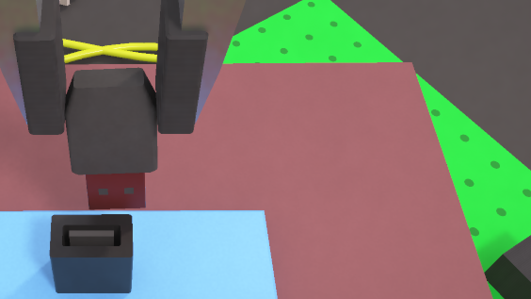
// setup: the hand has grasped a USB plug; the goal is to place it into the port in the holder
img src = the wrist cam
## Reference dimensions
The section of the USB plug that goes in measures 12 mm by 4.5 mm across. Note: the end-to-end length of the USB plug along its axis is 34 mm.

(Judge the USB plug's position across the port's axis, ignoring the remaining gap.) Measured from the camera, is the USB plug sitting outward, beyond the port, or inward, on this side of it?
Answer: Outward
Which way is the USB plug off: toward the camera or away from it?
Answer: Away from the camera, 6 mm.
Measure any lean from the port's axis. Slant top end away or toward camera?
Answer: toward
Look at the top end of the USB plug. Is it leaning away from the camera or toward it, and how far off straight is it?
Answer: Away from the camera, 13 degrees
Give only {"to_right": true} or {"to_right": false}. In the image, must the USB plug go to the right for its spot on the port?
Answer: {"to_right": false}
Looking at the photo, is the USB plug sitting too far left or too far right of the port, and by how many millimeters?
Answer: Too far right, 6 mm
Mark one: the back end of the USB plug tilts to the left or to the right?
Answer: left
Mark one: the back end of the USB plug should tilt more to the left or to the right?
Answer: right
